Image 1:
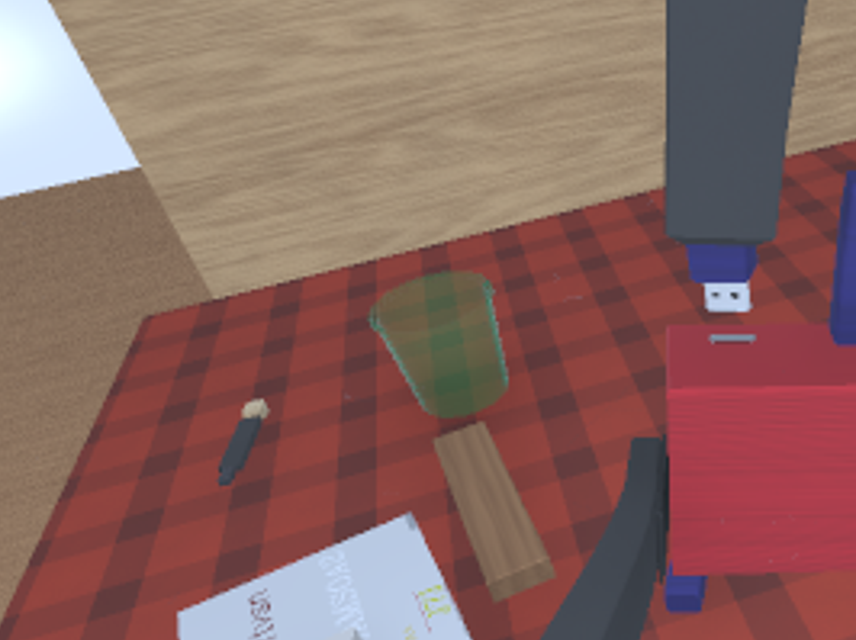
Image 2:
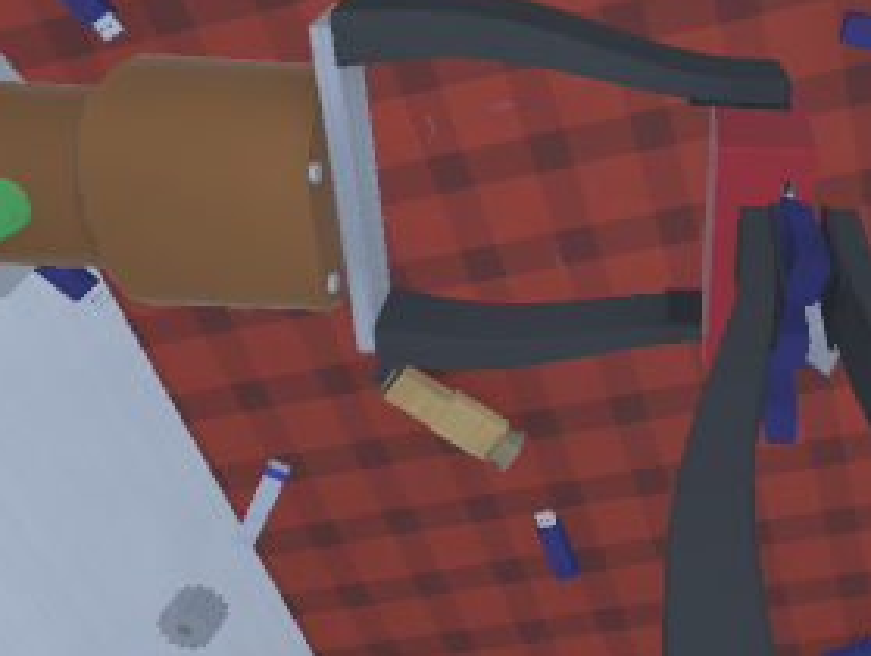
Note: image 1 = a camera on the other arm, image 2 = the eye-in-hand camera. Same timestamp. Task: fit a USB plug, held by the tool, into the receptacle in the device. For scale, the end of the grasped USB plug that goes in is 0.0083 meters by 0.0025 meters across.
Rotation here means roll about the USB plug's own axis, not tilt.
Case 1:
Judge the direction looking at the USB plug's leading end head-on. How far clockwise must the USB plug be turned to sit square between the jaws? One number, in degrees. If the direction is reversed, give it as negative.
+19.0
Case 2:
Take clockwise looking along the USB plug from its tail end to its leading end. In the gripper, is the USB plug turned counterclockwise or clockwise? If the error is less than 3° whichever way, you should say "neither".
Clockwise
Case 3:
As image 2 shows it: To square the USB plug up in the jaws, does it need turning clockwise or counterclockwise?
Counterclockwise
